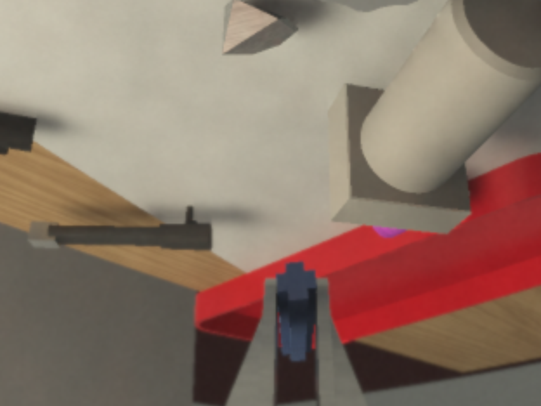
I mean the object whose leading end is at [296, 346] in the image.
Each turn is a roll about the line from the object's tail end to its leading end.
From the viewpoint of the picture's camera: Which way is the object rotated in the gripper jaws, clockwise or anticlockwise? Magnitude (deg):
anticlockwise, 6°
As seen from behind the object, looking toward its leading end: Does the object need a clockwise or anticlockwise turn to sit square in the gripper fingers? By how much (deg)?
clockwise, 6°
